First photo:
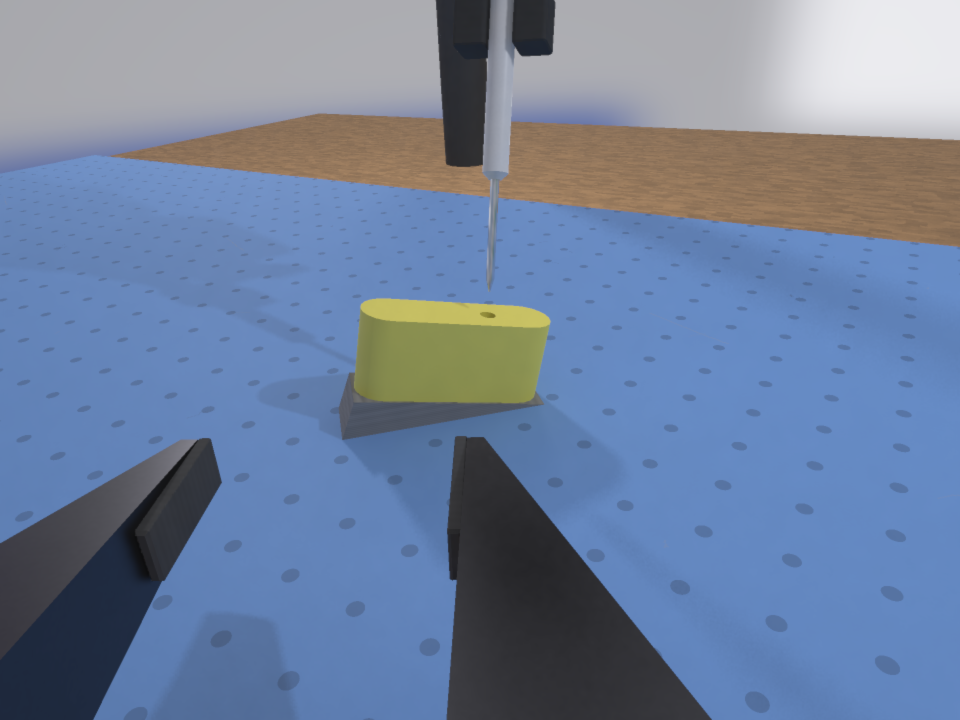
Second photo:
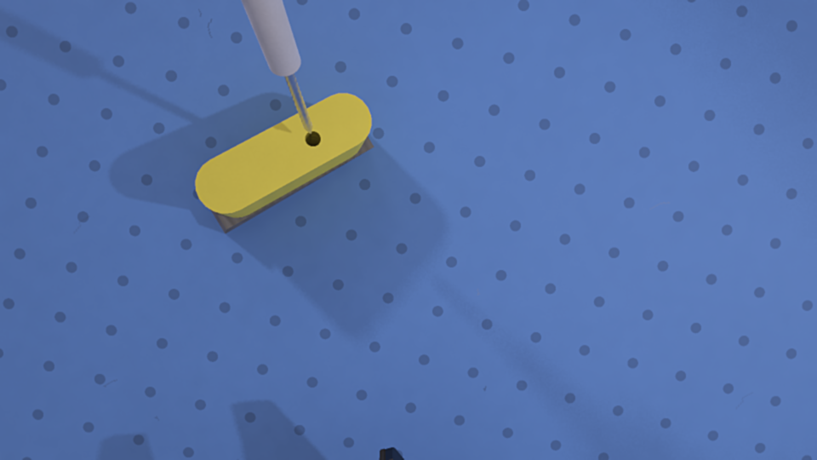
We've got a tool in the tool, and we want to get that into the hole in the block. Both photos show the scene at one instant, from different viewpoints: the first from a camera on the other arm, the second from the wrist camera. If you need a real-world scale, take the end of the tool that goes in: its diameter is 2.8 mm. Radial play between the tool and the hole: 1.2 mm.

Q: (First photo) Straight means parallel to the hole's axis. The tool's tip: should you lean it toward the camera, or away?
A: away
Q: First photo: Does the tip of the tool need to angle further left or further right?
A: Further left
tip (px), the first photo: [489, 291]
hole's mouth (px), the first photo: [487, 314]
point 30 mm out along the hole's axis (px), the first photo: [503, 224]
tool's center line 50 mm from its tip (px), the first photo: [497, 131]
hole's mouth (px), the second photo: [312, 138]
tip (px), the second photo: [310, 133]
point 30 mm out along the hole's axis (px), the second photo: [314, 117]
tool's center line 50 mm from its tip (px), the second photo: [272, 28]
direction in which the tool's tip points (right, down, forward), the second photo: [0.00, 0.31, 0.95]
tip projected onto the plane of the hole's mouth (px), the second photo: [310, 138]
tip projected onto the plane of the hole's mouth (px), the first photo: [485, 314]
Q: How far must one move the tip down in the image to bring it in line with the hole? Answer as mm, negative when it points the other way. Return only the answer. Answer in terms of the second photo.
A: 0
